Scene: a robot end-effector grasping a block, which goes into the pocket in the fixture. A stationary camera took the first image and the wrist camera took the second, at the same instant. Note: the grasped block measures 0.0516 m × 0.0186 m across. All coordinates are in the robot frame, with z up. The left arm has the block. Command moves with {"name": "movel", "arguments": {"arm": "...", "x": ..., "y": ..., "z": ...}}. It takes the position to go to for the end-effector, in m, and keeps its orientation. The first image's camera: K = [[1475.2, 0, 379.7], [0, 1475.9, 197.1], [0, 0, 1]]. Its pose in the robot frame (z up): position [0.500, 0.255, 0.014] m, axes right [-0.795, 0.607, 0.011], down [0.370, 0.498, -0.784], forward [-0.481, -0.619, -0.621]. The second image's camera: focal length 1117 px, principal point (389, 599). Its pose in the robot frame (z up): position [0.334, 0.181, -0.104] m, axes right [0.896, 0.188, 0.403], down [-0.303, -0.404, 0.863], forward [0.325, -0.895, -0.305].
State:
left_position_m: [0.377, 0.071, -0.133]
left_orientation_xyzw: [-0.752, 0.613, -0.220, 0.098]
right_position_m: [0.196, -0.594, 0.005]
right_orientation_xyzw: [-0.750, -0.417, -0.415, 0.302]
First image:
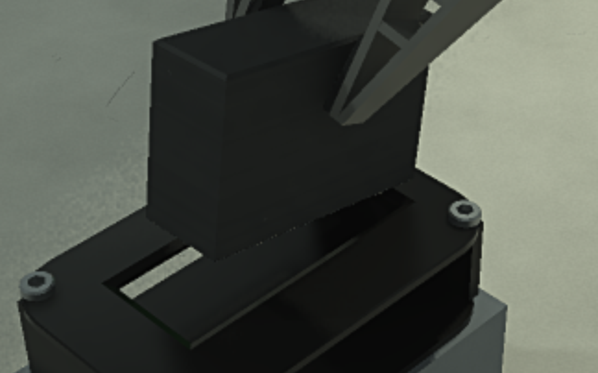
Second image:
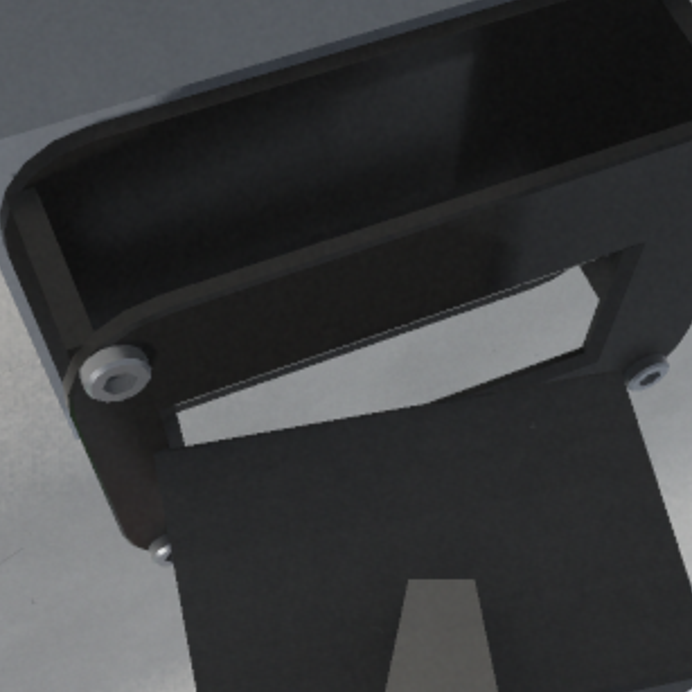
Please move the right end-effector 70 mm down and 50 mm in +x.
{"name": "movel", "arguments": {"arm": "right", "x": 0.246, "y": -0.594, "z": -0.065}}
